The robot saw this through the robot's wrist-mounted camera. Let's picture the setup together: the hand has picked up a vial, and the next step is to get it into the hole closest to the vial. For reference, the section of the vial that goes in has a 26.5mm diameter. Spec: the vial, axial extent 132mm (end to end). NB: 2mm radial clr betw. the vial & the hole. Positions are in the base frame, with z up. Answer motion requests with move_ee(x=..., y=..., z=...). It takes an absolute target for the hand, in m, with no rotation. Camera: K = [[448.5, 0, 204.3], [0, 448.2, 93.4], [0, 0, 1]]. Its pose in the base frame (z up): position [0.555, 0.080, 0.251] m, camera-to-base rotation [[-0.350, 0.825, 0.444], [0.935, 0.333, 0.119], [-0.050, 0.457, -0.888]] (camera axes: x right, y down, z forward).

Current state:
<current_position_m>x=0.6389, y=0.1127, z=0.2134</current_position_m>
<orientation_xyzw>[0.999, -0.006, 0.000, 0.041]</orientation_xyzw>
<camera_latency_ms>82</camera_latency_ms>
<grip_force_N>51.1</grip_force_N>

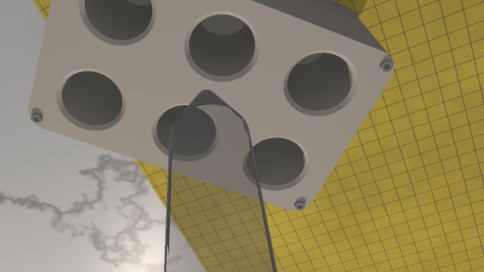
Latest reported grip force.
51.1 N

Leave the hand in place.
move_ee(x=0.6389, y=0.1127, z=0.2134)
